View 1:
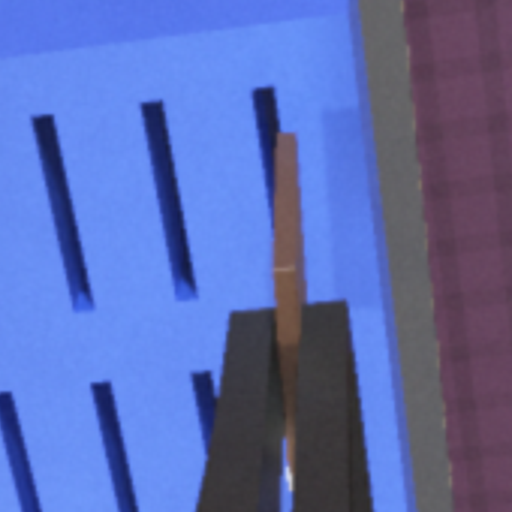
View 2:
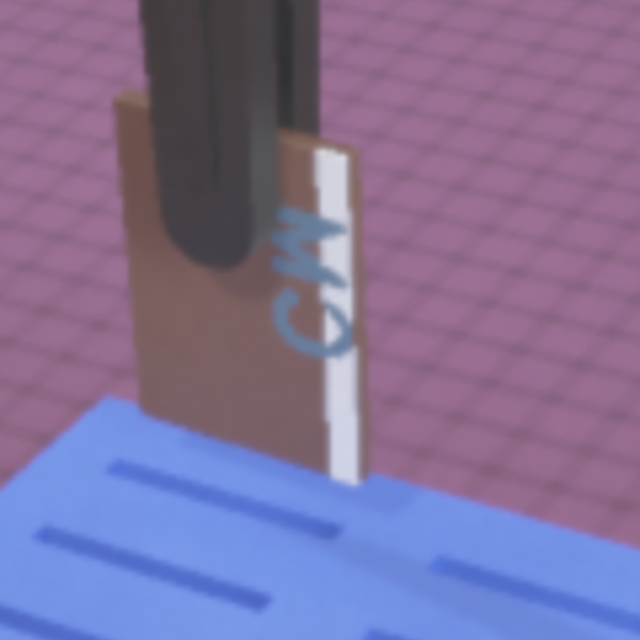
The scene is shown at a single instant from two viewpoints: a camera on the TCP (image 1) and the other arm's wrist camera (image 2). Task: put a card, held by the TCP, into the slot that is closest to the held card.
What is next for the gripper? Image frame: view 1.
Twist the card 3.9 degrees counterclockwise, as seen from its back end. Shift the card 2.0 mm left and 2.5 mm to the near side. Then push it straight in.
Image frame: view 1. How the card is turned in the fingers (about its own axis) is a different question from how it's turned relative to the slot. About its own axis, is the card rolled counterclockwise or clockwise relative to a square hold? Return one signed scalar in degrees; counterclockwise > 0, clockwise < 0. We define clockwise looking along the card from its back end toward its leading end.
-3.9
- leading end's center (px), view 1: (293, 235)
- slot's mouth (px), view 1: (277, 191)
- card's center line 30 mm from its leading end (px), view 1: (292, 373)
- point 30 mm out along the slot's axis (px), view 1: (268, 326)
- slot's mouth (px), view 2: (222, 498)
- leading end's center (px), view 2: (253, 446)
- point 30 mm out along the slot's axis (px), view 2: (203, 207)
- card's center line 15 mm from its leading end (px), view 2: (244, 299)
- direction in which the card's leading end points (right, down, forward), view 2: [0.08, 0.80, 0.59]
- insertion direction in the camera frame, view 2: [0.07, 0.79, 0.61]
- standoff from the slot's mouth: 5.7 mm
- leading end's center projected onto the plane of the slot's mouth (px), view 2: (256, 498)
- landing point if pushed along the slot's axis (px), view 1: (295, 212)
